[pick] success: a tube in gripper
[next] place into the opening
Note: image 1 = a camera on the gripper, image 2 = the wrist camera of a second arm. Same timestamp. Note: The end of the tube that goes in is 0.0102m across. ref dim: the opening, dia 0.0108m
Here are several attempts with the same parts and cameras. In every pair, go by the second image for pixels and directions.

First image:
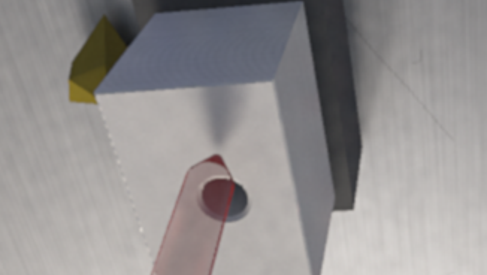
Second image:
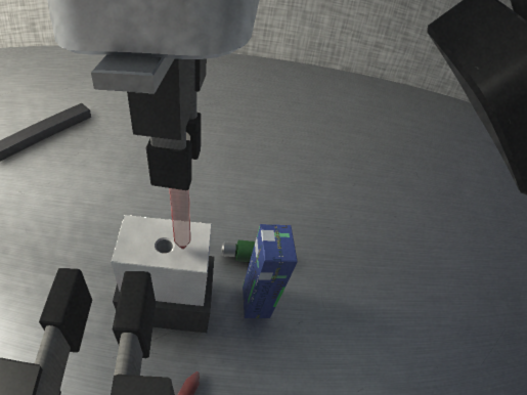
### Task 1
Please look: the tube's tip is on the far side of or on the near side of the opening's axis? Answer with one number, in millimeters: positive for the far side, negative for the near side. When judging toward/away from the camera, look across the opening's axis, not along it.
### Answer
-3.2
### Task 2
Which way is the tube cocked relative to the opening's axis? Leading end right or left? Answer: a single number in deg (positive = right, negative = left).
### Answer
+3
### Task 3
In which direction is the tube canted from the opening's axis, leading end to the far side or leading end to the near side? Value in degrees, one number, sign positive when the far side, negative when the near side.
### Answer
+2
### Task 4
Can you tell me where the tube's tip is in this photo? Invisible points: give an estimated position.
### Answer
[182, 247]
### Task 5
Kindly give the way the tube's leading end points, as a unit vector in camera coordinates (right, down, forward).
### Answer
[-0.03, 0.66, 0.75]

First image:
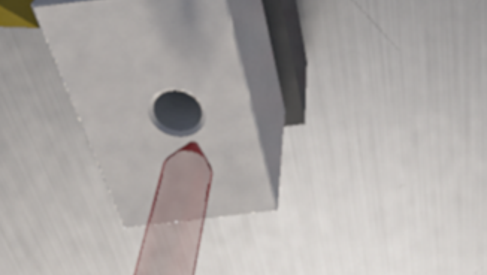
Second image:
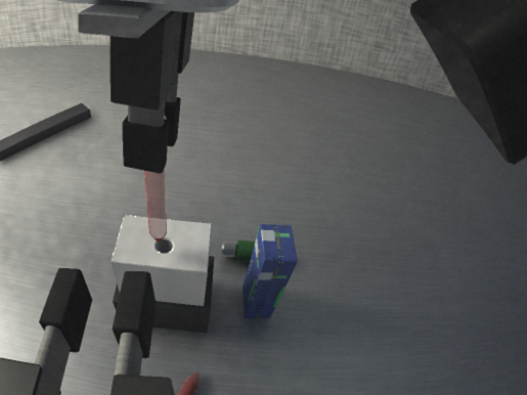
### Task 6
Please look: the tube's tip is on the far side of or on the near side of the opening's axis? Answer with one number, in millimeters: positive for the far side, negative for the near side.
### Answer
-3.7
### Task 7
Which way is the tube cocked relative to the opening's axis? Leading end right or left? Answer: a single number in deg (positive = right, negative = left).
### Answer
0
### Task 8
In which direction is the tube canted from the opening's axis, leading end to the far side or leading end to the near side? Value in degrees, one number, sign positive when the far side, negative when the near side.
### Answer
0
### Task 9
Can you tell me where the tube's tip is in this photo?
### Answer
[158, 241]
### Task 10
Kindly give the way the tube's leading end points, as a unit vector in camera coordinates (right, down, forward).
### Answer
[-0.07, 0.69, 0.72]

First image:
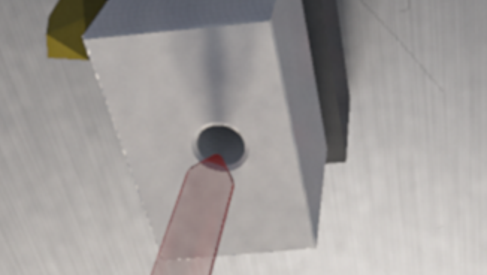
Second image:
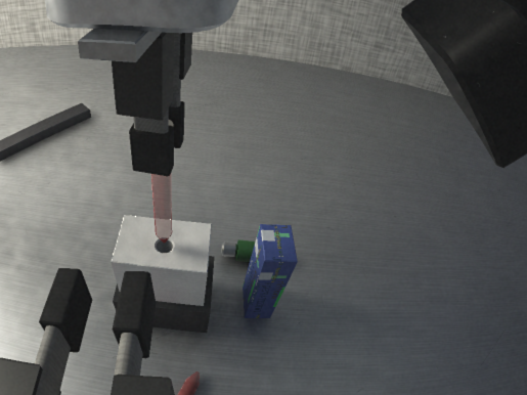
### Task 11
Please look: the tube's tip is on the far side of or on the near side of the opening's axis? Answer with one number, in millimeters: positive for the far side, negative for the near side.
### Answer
0.0
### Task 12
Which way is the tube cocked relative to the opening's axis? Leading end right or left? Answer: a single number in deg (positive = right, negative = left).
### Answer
0
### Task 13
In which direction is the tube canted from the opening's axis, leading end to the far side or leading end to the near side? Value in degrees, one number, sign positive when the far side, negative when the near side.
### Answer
0
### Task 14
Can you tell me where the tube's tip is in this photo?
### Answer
[164, 241]
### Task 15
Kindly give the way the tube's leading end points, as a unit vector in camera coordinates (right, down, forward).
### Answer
[-0.07, 0.69, 0.72]
